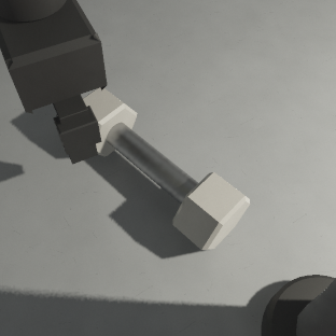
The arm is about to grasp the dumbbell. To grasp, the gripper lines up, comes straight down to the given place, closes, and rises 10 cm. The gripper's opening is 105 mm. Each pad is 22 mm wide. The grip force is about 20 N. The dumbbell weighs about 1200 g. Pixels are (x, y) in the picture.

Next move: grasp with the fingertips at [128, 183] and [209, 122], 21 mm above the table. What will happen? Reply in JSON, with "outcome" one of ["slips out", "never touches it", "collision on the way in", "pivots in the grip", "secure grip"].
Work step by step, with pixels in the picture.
Way in: clear.
The fingers overlap it by 18 mm from their tips.
Width at the pads: 23 mm
Once gripped, the pads press on it head-on.
Weight: about 1200 g
Center of mass: [153, 163], 2 mm horizontally from the middle of where it's gripped
The pads can hold that.
Answer: {"outcome": "secure grip"}
